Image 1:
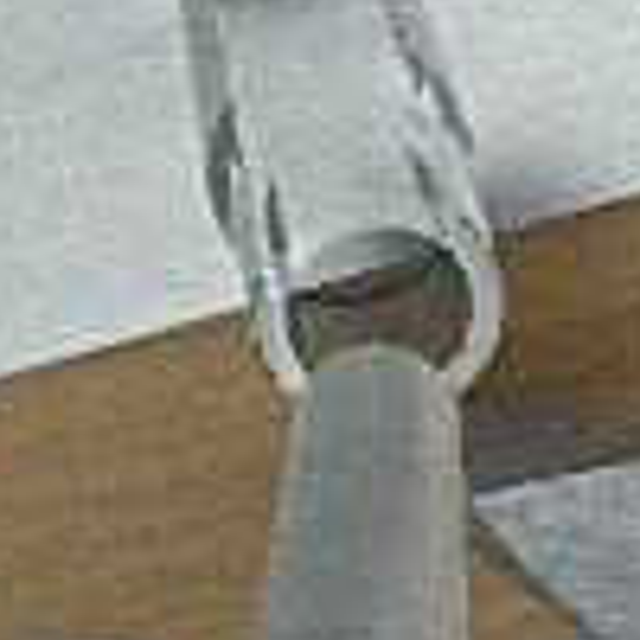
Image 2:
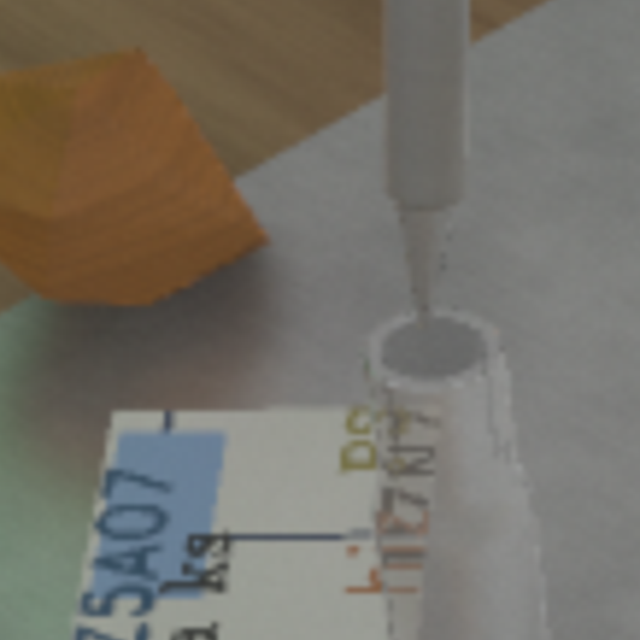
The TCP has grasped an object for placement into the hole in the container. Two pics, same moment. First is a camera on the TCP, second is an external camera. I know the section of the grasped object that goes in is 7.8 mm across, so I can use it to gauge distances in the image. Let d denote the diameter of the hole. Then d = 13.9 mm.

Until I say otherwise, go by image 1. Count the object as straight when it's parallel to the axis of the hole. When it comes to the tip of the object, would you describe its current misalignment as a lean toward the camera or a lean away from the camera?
Away

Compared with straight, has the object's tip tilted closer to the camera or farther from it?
Farther from the camera.

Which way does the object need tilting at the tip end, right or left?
Left

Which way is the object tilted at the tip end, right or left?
Right

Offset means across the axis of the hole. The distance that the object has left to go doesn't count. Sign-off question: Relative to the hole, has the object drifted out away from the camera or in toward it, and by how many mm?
Out away from the camera, 0.8 mm

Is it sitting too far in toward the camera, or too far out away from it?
Too far out away from it

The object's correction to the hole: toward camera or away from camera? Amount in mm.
Toward camera, 0.8 mm.
